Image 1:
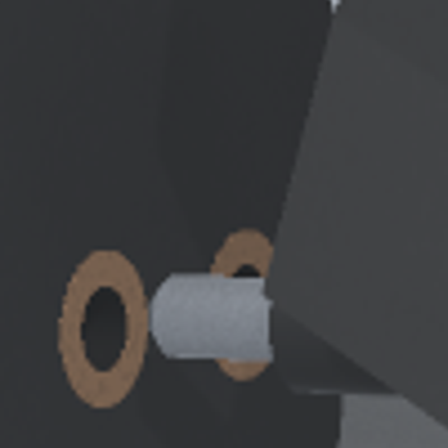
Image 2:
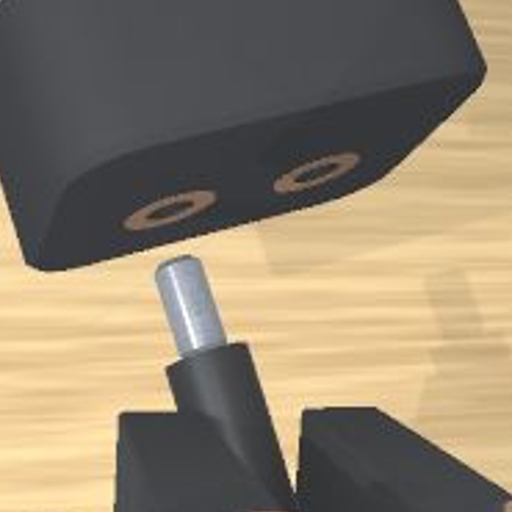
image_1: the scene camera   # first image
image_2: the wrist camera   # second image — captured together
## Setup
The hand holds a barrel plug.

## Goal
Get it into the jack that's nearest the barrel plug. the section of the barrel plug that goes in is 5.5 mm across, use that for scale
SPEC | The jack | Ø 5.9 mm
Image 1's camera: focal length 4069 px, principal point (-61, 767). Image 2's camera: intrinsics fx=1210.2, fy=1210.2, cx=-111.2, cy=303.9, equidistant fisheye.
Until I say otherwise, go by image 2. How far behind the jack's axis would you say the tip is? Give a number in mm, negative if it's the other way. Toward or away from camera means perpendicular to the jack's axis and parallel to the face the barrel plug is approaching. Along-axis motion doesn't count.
-1.7
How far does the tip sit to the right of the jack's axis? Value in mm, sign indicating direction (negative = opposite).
-1.3
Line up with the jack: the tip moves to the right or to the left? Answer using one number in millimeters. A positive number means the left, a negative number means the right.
-1.3
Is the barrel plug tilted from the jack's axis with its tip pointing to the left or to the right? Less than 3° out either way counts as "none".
none
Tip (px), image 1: (164, 315)
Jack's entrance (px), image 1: (104, 329)
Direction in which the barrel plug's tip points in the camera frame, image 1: [-0.81, -0.09, 0.57]
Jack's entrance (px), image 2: (170, 210)
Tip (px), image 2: (174, 261)
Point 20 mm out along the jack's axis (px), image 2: (225, 380)
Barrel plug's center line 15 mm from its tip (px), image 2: (217, 391)
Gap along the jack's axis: 6.0 mm
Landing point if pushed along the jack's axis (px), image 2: (158, 210)
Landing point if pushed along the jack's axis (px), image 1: (90, 312)
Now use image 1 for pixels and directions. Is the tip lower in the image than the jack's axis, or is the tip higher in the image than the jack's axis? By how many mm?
1.1 mm higher
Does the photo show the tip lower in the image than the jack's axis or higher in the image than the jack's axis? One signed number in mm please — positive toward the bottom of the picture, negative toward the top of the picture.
-1.1
